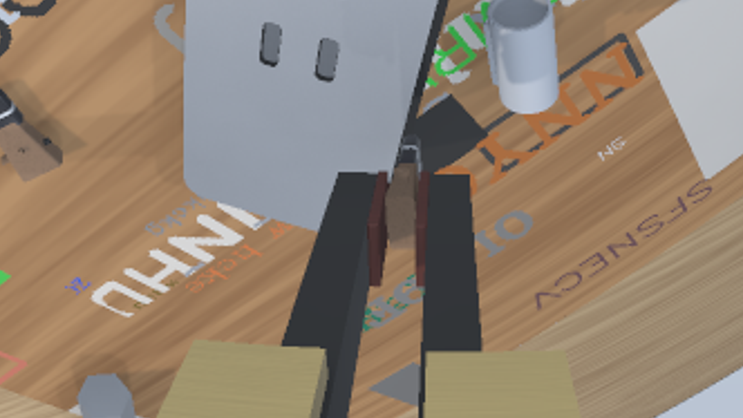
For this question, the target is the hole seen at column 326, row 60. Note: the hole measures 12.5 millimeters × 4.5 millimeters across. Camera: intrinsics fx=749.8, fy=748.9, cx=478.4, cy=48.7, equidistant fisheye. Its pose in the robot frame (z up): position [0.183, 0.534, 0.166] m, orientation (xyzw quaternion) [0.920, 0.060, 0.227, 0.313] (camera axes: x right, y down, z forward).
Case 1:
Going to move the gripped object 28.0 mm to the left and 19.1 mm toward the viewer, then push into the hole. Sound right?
No. Swing the gripped object's back end 11° away from the viewer, pivoting on its tip. Turn it 18° clockwise, as seen from its back end. Then make that move, and guide it straight in.
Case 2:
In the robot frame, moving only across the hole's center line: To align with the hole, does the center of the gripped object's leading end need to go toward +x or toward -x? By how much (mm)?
23.1 mm -x
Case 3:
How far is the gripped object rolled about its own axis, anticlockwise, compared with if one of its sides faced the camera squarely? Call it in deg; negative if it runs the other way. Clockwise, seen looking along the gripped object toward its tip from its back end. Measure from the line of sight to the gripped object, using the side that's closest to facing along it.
13
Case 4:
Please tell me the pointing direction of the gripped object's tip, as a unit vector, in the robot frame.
[0.44, -0.18, -0.88]
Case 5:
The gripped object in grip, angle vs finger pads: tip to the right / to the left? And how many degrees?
2° right
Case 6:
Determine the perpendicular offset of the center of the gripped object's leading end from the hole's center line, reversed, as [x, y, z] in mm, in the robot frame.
[-23.1, 21.4, -12.6]
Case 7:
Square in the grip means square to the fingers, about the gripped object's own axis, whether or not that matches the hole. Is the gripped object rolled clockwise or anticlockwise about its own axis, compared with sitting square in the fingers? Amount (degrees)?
4° anticlockwise
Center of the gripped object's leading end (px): x=412, y=154
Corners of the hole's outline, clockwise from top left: x=321, y=37, x=339, y=42, x=332, y=82, x=314, y=78
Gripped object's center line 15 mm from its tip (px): x=407, y=187
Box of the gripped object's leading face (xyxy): [403, 135, 422, 173]
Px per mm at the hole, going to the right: 4.1
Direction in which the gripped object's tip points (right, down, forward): [0.01, -0.40, 0.92]
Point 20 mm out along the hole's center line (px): x=304, y=110
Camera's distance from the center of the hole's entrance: 18.3 cm
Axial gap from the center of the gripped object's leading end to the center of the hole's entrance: 1.1 mm
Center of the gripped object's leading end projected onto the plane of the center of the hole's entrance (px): x=413, y=151
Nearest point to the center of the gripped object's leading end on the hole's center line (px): x=325, y=63
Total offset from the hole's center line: 33.9 mm
